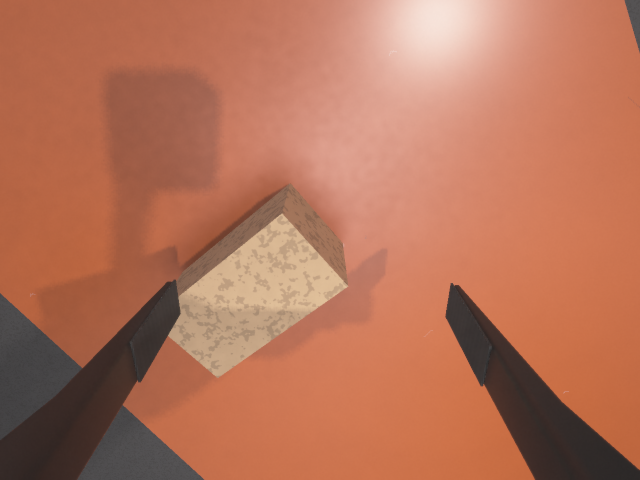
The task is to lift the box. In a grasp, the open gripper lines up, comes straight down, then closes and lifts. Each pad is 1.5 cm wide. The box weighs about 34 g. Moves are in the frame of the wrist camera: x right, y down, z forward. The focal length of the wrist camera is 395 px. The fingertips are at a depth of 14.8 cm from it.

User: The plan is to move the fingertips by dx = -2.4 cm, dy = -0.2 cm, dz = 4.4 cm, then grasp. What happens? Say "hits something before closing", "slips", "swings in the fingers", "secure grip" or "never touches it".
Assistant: secure grip
